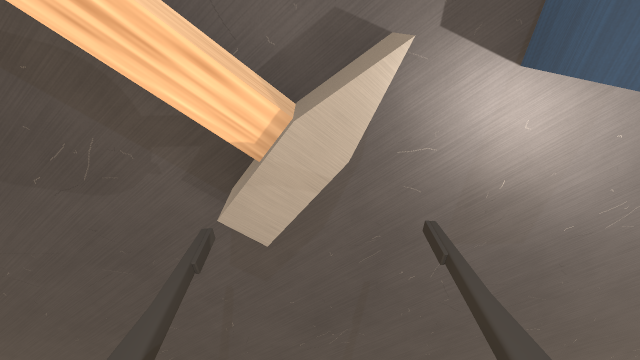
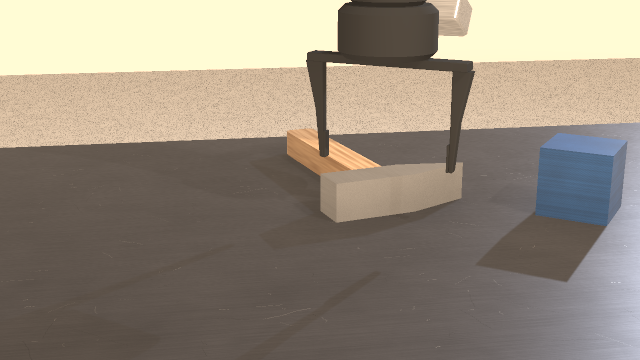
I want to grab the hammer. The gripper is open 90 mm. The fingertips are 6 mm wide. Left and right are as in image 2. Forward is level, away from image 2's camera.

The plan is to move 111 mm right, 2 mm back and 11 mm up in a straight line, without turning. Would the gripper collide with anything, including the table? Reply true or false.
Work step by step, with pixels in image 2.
Path of the gripper's tip: (385, 163) to (547, 148)
Height above the table: 41 mm to 52 mm
Nothing is in the way.
Answer: false
